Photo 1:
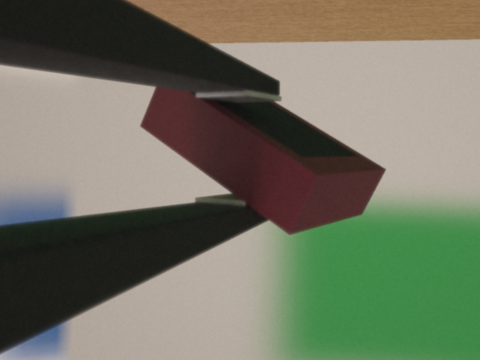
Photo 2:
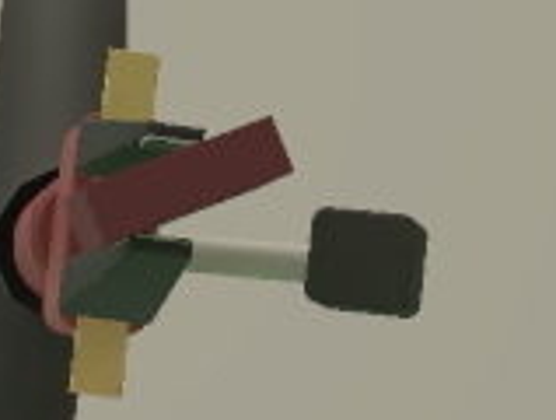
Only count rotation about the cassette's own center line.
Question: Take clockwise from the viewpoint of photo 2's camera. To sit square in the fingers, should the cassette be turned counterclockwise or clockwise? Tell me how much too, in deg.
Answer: clockwise, 28.5°

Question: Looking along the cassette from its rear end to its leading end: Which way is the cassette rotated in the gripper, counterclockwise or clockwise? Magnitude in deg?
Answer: clockwise, 28.5°
